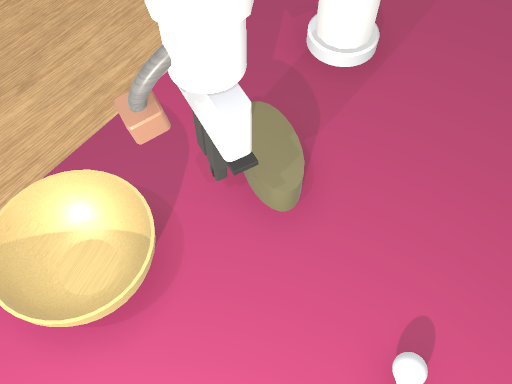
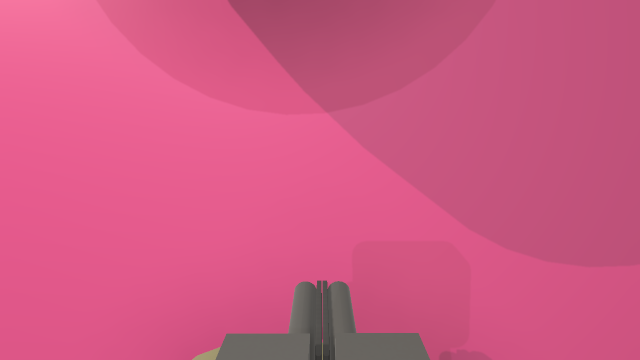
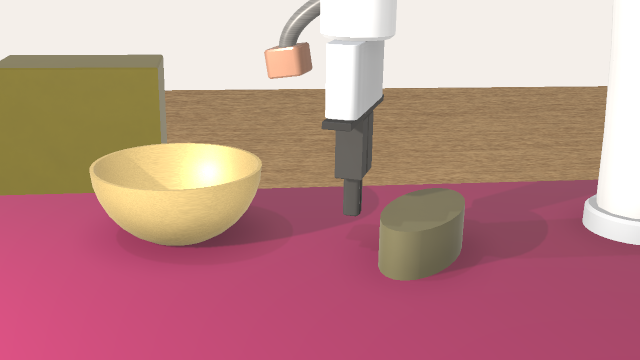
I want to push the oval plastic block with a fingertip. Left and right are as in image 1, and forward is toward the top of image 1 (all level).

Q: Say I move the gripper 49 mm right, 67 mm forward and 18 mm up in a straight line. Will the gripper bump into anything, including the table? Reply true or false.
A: true
